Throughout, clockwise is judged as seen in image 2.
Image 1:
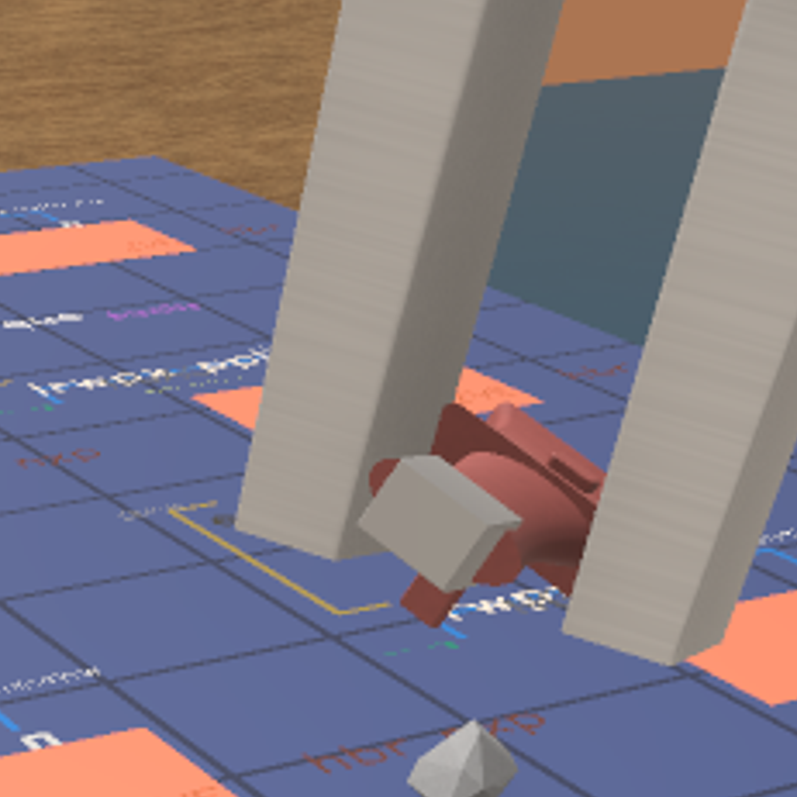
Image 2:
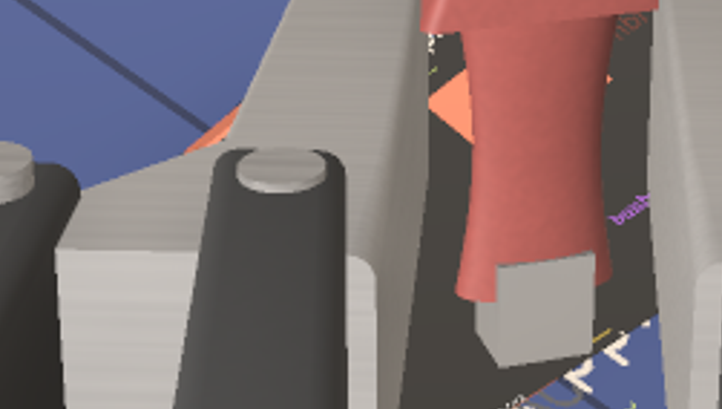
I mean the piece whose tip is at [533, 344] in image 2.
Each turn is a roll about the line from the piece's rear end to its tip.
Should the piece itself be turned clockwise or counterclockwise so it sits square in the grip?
clockwise
